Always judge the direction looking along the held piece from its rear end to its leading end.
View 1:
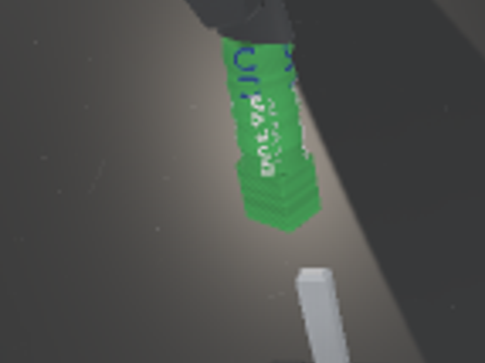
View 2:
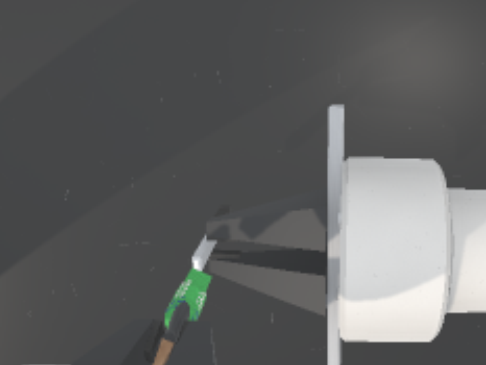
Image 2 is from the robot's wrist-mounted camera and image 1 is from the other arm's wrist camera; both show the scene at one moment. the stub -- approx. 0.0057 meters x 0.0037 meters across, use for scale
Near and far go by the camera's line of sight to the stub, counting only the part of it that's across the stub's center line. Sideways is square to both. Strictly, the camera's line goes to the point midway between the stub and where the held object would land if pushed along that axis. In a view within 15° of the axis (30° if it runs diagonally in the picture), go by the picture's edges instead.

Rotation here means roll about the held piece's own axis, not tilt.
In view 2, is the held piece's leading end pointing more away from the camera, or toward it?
Away
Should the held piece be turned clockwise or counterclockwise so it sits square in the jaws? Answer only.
Counterclockwise
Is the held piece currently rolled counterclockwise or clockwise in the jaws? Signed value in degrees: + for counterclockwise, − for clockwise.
-25.4
